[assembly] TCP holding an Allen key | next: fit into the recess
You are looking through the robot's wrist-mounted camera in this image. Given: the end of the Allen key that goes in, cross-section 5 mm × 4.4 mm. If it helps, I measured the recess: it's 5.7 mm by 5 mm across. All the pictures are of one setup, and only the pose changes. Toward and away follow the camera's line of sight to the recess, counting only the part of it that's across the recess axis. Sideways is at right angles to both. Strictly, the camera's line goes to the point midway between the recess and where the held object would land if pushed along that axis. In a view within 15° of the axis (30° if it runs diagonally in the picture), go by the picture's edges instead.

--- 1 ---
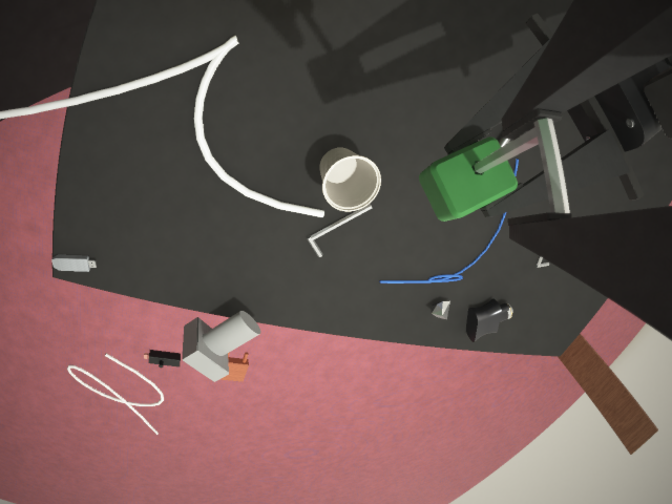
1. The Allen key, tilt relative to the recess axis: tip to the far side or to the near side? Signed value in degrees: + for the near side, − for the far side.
-6

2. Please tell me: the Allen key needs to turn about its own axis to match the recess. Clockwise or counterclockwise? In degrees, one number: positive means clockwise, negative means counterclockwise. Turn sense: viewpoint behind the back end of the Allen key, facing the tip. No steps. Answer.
-17

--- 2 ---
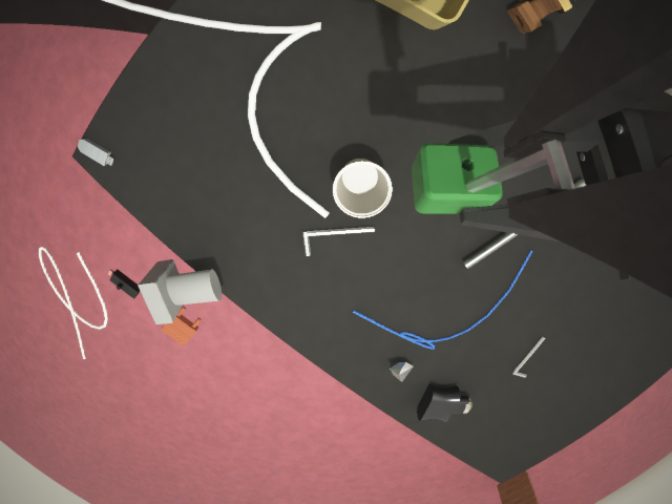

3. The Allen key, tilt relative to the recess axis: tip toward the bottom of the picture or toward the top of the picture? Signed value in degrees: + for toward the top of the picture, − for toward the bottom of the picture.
10

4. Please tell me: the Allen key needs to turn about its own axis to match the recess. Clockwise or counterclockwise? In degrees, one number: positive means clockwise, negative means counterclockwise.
16
